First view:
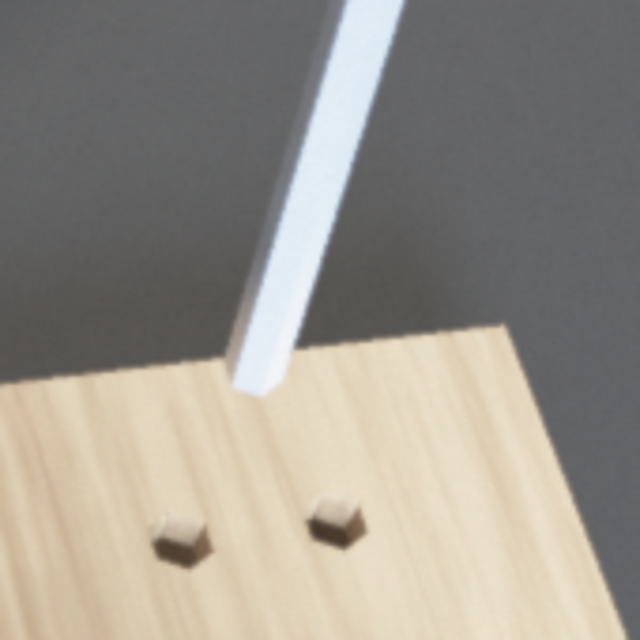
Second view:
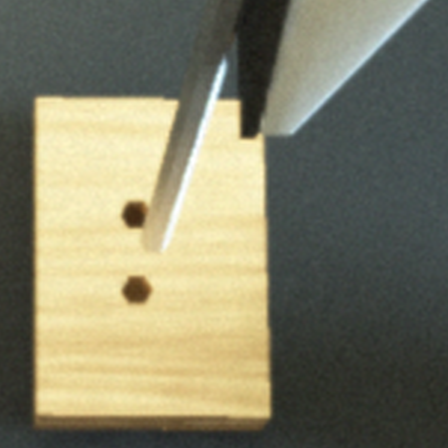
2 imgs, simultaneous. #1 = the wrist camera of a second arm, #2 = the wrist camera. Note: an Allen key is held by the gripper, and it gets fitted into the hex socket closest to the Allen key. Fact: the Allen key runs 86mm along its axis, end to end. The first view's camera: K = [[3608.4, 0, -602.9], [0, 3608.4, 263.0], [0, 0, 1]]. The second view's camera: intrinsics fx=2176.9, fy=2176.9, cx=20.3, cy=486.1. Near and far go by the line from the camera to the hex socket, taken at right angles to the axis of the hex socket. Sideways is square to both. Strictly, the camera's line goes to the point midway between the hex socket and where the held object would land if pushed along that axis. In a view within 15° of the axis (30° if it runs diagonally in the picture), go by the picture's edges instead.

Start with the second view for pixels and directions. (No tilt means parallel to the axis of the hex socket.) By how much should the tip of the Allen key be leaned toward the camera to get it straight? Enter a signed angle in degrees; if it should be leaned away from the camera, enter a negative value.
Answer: 4.1°
